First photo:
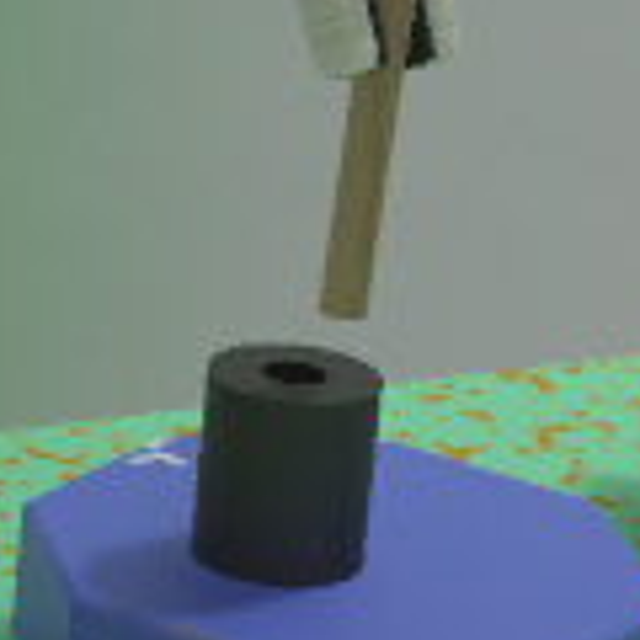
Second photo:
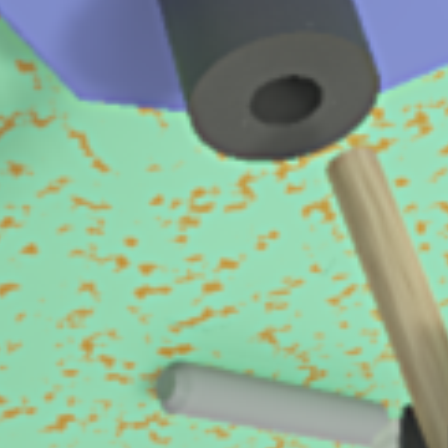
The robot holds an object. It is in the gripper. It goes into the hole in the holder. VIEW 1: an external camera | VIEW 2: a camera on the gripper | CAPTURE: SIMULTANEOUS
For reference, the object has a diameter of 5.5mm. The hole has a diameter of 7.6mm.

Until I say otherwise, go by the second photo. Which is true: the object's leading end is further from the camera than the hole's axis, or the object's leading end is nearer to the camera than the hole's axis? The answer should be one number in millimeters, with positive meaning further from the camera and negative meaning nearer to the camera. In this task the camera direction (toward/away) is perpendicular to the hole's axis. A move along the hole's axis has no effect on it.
2.3
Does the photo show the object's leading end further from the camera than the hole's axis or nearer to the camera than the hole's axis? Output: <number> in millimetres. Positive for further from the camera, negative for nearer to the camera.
2.3
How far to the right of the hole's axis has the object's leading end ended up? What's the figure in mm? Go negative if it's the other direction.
4.3
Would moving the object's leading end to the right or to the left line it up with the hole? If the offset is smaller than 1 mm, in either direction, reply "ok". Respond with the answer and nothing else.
Left
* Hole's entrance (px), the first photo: (295, 373)
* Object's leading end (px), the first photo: (342, 312)
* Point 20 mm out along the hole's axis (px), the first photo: (312, 201)
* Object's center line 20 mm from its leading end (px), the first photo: (368, 140)
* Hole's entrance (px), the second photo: (286, 101)
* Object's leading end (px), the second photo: (352, 165)
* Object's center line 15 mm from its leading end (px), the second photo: (398, 285)
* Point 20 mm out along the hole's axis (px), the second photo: (335, 260)
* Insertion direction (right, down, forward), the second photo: [-0.33, -0.82, 0.47]
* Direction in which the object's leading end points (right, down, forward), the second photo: [-0.37, -0.81, 0.46]
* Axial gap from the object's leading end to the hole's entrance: 8.3 mm
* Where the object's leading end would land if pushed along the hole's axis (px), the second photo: (331, 103)
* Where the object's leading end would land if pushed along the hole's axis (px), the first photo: (335, 383)
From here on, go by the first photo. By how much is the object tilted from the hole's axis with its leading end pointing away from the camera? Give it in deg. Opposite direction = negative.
0
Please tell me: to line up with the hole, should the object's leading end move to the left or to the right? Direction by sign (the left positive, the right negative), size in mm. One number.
4.5
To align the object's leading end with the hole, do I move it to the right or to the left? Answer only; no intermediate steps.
Left
